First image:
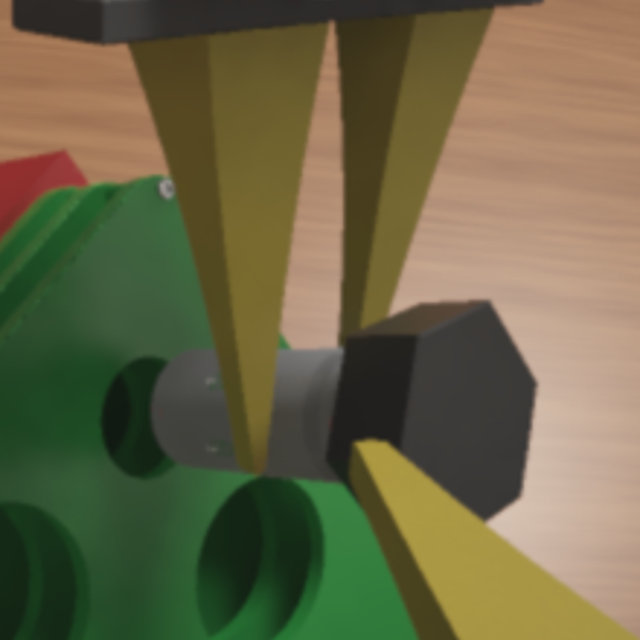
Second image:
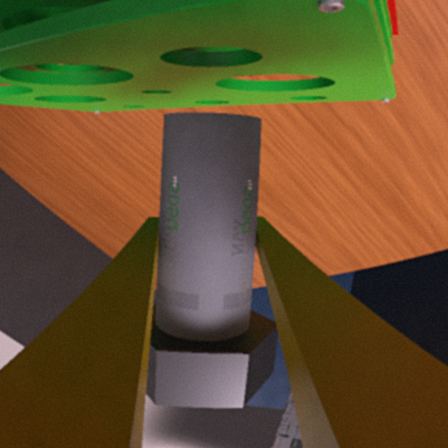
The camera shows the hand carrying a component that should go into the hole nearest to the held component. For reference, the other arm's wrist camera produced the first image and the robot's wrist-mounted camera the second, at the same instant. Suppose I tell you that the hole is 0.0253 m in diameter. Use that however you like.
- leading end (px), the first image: (197, 408)
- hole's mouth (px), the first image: (148, 418)
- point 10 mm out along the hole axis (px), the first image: (182, 421)
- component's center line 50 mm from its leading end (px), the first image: (400, 418)
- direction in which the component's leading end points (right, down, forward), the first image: [-0.57, 0.08, 0.82]
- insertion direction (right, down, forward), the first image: [-0.61, 0.06, 0.79]
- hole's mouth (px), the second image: (211, 58)
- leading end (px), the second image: (212, 117)
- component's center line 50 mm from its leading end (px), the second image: (202, 321)
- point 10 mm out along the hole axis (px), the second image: (211, 98)
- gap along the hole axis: 14.9 mm
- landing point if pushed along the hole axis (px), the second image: (212, 55)
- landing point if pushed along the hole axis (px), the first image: (146, 404)
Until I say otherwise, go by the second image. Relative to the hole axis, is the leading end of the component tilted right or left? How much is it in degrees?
right, 2 degrees
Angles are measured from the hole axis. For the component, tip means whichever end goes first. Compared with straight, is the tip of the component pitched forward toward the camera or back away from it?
The tip is pitched back away from the camera.
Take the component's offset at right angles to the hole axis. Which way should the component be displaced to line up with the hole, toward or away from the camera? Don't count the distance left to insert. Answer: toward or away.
away
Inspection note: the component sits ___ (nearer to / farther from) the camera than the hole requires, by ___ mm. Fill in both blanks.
Nearer to, 2.9 mm
